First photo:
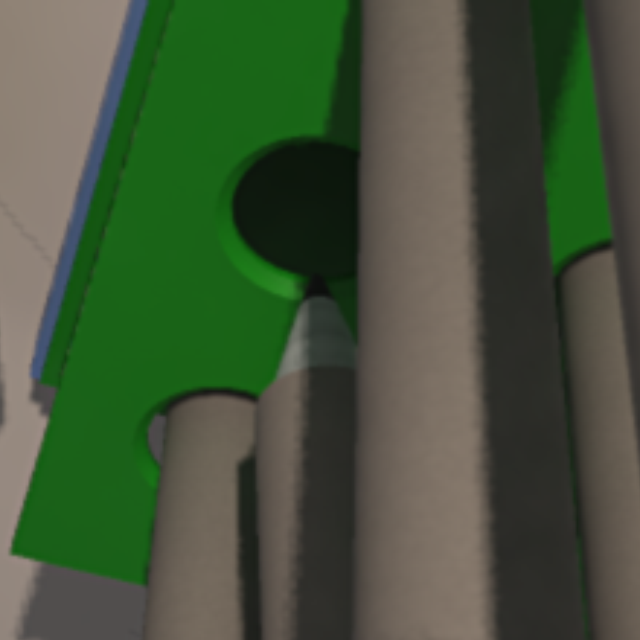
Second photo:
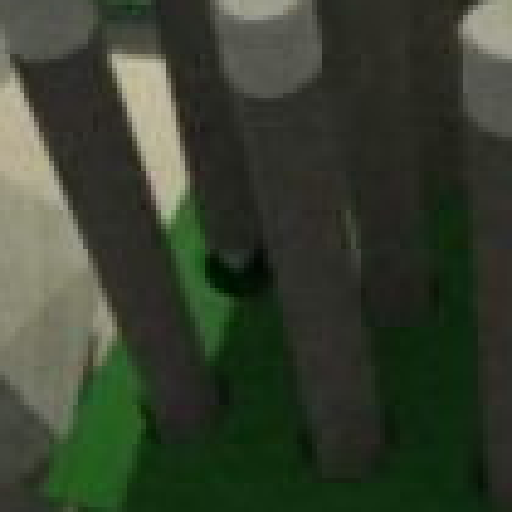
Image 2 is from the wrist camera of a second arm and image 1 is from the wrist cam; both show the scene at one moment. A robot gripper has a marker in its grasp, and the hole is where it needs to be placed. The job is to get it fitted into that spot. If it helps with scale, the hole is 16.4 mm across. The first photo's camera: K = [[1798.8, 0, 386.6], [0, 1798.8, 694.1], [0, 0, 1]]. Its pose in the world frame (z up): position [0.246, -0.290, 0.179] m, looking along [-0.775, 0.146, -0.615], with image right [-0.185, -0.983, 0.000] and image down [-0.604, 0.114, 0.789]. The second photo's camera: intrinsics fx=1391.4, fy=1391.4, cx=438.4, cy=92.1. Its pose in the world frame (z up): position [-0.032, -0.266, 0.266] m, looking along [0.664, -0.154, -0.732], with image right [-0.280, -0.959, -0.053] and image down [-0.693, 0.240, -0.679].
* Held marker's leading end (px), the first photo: [316, 278]
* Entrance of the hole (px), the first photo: [316, 222]
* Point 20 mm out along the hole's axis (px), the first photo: [311, 364]
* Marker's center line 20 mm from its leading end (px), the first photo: [326, 434]
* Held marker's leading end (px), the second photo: [240, 272]
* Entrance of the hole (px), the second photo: [242, 261]
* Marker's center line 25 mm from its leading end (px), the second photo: [228, 200]
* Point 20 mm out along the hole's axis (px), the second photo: [226, 200]
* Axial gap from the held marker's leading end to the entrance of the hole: 2.6 mm
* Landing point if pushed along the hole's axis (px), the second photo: [242, 280]
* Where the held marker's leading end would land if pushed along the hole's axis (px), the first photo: [317, 261]
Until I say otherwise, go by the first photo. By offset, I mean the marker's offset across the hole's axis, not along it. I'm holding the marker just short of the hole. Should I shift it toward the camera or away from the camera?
I should shift it toward the camera.
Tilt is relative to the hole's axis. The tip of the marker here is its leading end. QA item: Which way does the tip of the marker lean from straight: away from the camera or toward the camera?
The tip leans 4° toward the camera.
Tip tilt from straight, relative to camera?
4° toward the camera.
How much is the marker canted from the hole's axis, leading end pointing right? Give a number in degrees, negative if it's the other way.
-4
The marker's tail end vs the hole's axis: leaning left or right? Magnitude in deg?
Right, 4°
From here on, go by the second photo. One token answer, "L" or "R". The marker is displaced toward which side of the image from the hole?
L
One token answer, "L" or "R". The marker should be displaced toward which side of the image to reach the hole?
R
